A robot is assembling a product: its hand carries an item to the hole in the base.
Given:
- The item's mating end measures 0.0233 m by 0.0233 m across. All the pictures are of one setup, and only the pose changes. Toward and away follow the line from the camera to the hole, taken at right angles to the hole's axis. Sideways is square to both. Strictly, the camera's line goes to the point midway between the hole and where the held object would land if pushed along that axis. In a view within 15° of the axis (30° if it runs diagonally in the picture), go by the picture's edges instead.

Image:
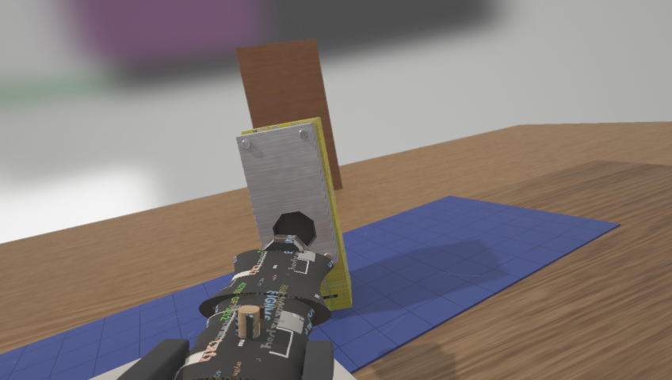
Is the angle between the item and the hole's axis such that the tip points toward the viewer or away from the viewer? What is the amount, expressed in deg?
0°
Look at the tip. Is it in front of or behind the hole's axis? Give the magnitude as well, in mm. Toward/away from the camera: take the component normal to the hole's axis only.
in front, 2.0 mm
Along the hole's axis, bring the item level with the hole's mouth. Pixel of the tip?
(296, 229)
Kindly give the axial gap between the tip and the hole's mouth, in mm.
41.0 mm

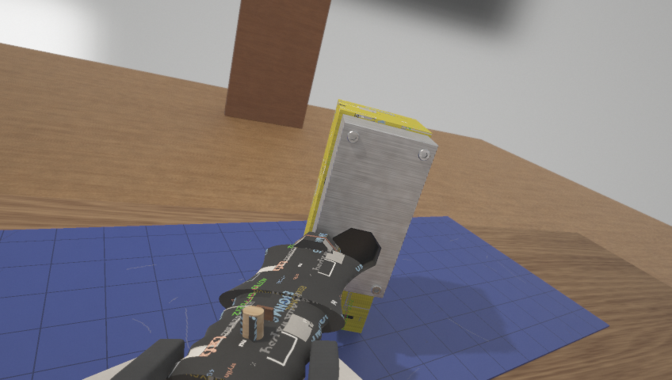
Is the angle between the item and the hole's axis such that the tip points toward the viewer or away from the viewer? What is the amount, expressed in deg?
away, 8°
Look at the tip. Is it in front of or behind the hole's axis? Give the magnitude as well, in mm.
in front, 2.0 mm
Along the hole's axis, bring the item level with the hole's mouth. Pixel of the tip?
(318, 249)
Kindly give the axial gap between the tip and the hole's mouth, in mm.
3.6 mm

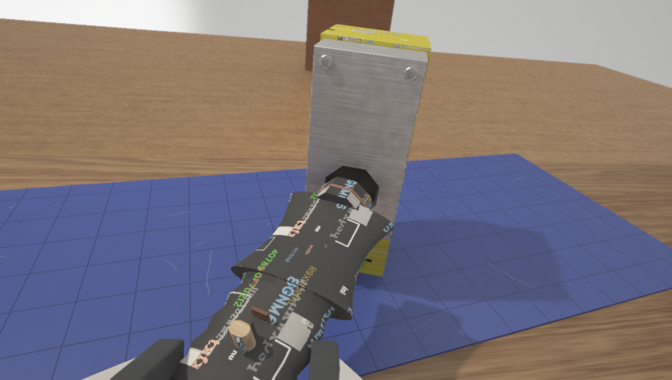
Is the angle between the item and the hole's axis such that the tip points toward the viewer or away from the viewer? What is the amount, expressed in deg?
toward, 15°
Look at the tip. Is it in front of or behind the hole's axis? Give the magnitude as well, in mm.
in front, 3.2 mm
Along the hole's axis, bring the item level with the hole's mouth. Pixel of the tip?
(351, 185)
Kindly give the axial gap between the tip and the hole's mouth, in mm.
11.7 mm

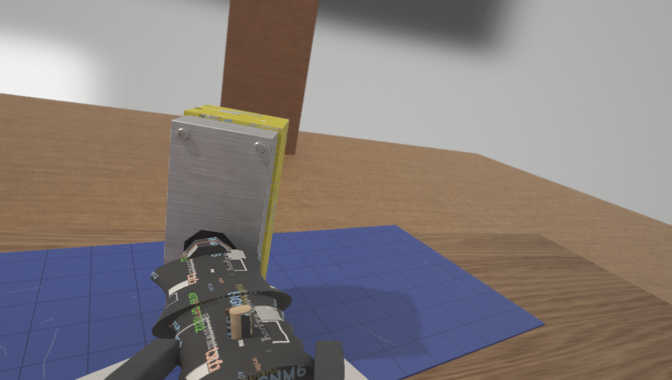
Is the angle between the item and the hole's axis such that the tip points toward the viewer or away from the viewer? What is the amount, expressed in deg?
away, 17°
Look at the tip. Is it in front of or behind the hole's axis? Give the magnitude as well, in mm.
behind, 0.2 mm
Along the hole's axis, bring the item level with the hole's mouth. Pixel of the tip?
(210, 255)
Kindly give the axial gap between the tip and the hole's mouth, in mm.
5.1 mm

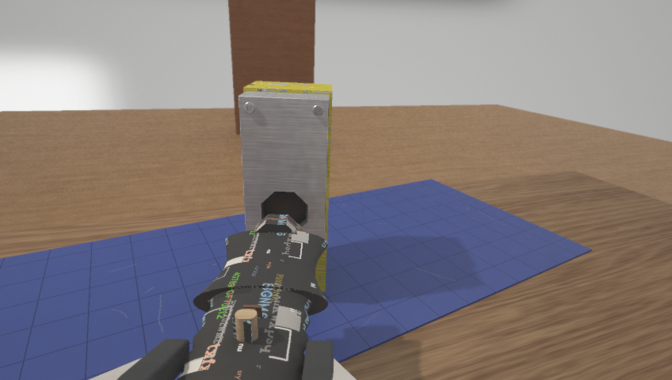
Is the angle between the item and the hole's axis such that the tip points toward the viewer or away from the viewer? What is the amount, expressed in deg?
0°
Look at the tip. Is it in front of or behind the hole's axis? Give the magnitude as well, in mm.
0.0 mm
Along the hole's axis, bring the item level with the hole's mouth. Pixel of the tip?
(284, 213)
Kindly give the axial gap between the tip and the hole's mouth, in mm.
25.3 mm

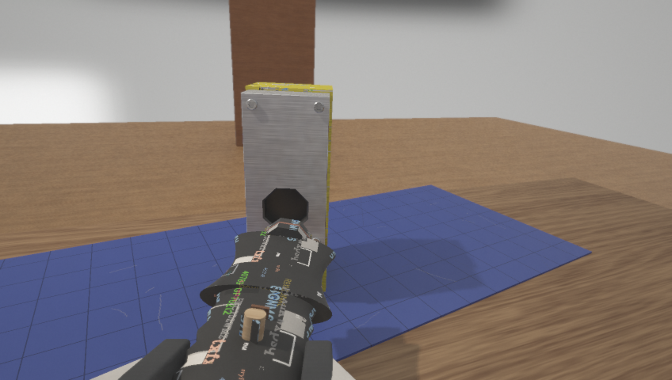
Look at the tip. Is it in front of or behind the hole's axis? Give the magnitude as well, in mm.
behind, 3.5 mm
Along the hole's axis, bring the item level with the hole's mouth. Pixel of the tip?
(292, 217)
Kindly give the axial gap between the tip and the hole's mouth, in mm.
27.1 mm

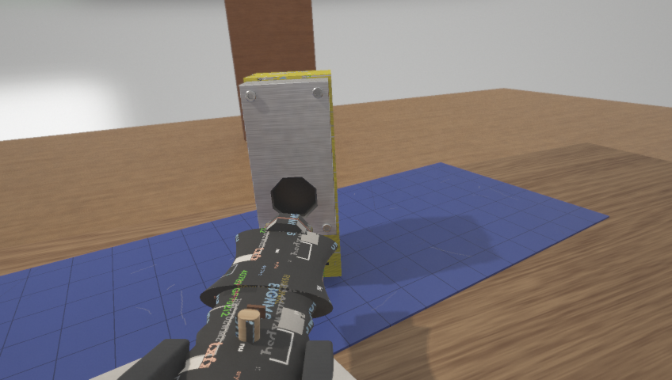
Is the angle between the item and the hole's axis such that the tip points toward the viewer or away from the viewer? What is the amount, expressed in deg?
toward, 1°
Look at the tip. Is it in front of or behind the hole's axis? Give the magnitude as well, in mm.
behind, 6.0 mm
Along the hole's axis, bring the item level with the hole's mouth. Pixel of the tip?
(294, 208)
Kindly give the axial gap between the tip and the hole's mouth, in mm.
30.6 mm

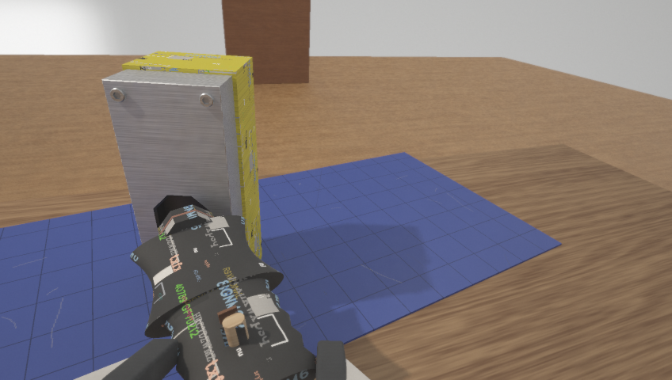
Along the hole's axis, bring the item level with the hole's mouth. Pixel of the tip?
(191, 220)
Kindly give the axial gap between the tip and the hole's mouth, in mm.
6.5 mm
